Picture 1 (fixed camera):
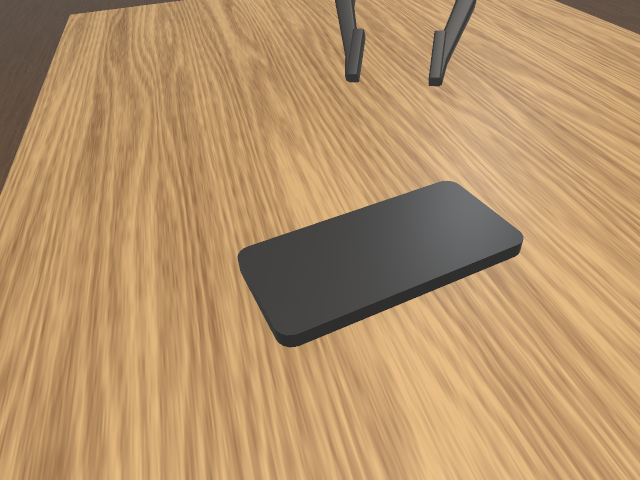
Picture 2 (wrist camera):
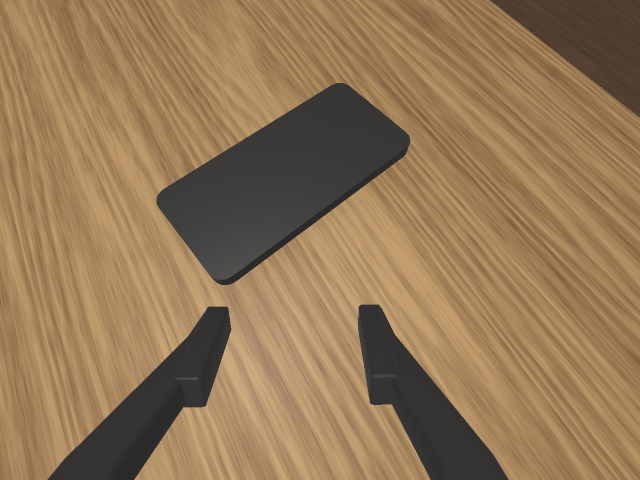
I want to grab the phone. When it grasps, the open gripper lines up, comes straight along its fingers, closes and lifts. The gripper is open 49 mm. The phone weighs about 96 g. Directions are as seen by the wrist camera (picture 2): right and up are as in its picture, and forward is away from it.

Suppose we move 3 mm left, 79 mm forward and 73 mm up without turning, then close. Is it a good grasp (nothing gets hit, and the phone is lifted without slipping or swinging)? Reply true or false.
false
